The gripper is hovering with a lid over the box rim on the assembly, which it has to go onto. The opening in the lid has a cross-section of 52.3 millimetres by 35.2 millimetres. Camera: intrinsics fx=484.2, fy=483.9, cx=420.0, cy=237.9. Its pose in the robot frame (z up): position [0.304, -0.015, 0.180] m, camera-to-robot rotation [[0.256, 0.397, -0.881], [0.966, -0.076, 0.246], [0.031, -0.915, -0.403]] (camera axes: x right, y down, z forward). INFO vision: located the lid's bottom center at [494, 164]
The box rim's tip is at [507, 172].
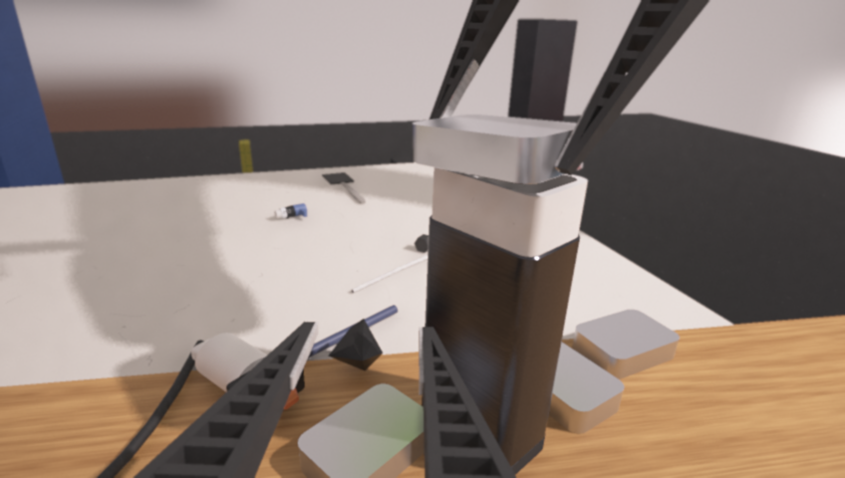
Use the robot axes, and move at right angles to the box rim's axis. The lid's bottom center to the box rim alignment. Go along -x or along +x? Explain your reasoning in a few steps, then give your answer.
Move right ≈ 5.1 mm, along [0.42, 0.91, 0.00]
Move farther from the camera ≈ 6.4 mm, along [-0.91, 0.42, 0.00]
x: 5.1 × 0.42 + 6.4 × -0.91 = -3.7 mm
Answer: -x

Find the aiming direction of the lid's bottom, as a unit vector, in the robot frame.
[0.06, 0.03, -1.00]

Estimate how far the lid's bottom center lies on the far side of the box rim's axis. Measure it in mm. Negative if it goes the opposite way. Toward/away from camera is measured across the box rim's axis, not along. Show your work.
Bottom at [494, 164], box rim at [507, 172]
Gap along the axis ≈ 4.4 mm
Pushed straight on, it lands at [493, 175]
Its miss has a component of 4.7 px closer to the camera
Scale that way ≈ 0.73 px/mm
Offset = 4.7 / 0.73 = 6.4 mm
Answer: -6.4

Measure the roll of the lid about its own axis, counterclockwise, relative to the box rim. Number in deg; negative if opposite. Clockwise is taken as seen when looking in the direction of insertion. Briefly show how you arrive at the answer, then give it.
Across its bottom, its midline runs from [440, 154] to [562, 175]
Matched to the box rim, that would run from [441, 154] to [560, 176]
So it's rolled about 2° counterclockwise
Answer: +2

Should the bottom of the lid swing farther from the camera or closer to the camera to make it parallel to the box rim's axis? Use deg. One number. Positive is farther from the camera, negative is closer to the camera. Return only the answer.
+2

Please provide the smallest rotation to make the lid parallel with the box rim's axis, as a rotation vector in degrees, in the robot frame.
[-2, 3, 0]

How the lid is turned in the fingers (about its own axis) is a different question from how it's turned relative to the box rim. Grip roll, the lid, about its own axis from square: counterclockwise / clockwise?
Counterclockwise

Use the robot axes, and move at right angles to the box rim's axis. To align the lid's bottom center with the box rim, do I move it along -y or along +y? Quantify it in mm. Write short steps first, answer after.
Move right ≈ 5.1 mm, along [0.42, 0.91, 0.00]
Move farther from the camera ≈ 6.4 mm, along [-0.91, 0.42, 0.00]
y: 5.1 × 0.91 + 6.4 × 0.42 = 7.3 mm
Answer: +y, 7.3 mm
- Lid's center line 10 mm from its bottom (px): [495, 136]
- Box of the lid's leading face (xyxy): [406, 148, 589, 186]
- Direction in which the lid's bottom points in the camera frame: [0.02, 0.93, 0.36]
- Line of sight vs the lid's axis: 78 degrees
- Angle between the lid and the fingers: 39 degrees
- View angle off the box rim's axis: 75 degrees
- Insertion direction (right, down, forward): [-0.03, 0.91, 0.40]
